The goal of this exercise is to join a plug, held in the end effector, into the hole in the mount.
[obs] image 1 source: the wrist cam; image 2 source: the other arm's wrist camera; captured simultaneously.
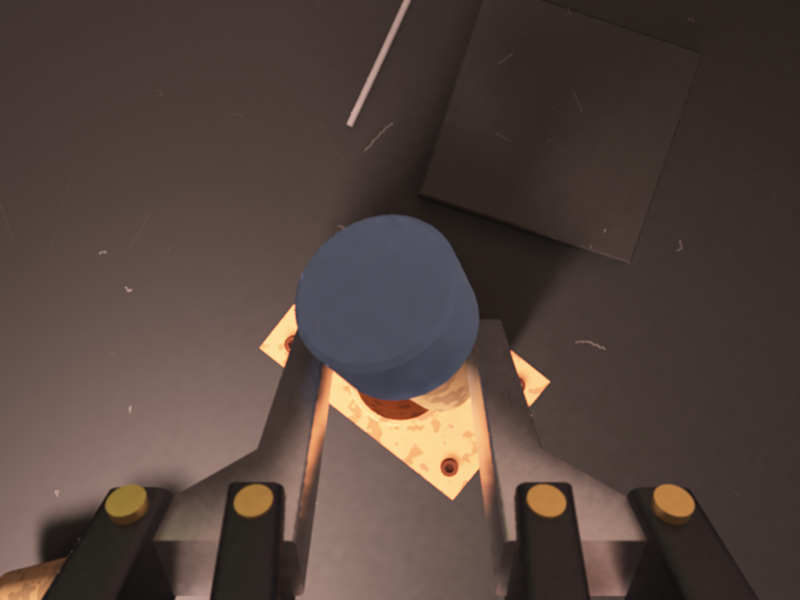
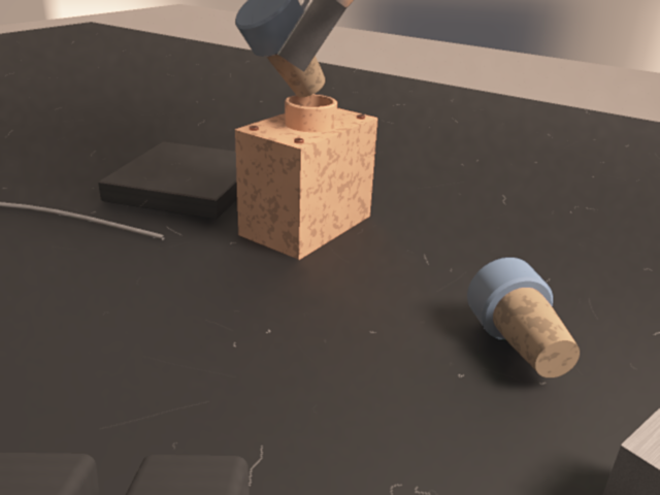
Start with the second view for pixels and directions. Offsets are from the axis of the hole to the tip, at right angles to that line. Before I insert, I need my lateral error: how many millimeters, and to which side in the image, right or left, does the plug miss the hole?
1 mm, left
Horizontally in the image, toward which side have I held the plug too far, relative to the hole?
The left.
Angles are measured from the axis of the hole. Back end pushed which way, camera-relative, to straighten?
Away from the camera.
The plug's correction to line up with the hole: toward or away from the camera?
Toward
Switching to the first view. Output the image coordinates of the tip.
(442, 377)
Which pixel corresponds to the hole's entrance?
(400, 375)
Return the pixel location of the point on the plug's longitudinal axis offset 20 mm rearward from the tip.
(414, 340)
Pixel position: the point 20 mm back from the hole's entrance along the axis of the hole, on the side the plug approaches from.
(400, 395)
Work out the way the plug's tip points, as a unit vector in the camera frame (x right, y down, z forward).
[0.31, 0.43, 0.85]
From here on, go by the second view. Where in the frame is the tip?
(310, 85)
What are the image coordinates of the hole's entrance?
(311, 100)
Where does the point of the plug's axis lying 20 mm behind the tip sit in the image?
(288, 48)
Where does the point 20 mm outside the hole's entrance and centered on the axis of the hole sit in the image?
(312, 52)
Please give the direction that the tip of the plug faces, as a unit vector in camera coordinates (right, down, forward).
[0.42, 0.58, 0.70]
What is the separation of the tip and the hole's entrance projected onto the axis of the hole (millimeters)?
4 mm
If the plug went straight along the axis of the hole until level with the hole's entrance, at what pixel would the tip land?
(309, 95)
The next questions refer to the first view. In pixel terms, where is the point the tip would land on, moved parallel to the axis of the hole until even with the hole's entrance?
(441, 373)
